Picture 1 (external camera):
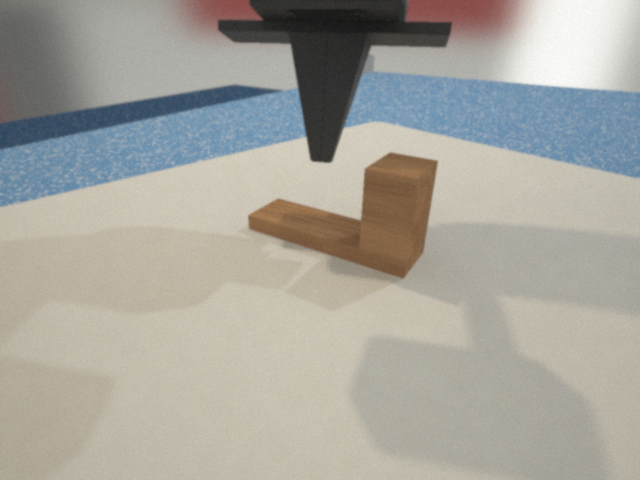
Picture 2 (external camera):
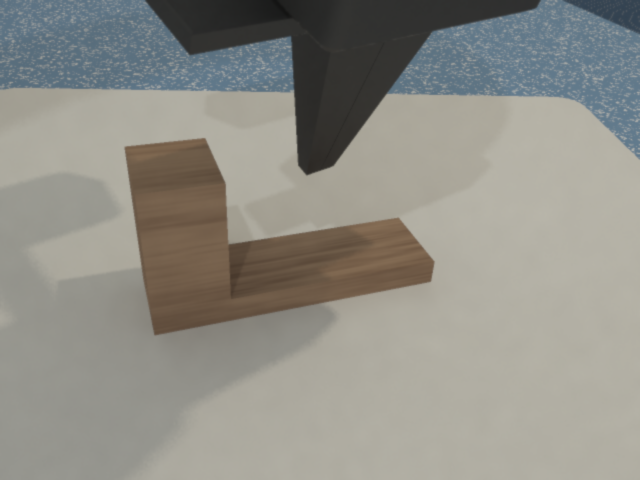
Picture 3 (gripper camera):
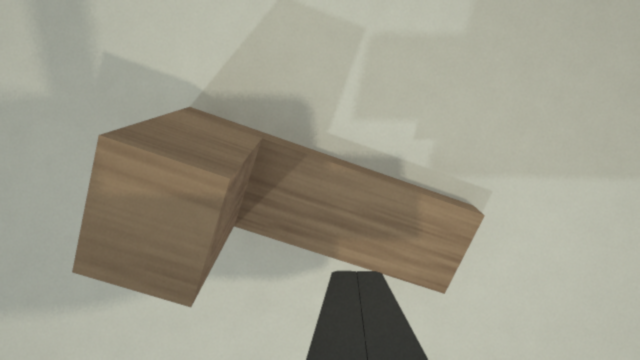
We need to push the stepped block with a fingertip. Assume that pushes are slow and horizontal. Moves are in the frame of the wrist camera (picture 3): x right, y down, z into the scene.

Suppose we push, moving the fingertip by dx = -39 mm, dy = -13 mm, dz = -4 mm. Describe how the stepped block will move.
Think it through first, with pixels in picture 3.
The push goes from (355, 276) to (193, 225).
In picture 3, it goes mostly left.
The center of mass is at (256, 198). Projected to the push's height, it's at (237, 237).
The push's line passes through the center of mass.
Pushing left, through the center of mass, slides it with almost no turn.
Answer: It slides along with almost no turn.

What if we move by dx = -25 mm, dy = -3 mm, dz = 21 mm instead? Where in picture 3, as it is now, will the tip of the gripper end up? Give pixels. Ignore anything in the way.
(266, 249)

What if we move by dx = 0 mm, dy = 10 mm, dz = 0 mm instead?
(355, 314)

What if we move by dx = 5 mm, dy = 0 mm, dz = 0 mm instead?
(376, 276)

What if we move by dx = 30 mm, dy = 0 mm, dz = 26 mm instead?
(443, 255)

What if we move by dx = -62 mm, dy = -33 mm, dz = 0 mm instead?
(106, 145)

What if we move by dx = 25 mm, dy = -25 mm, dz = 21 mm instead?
(431, 177)
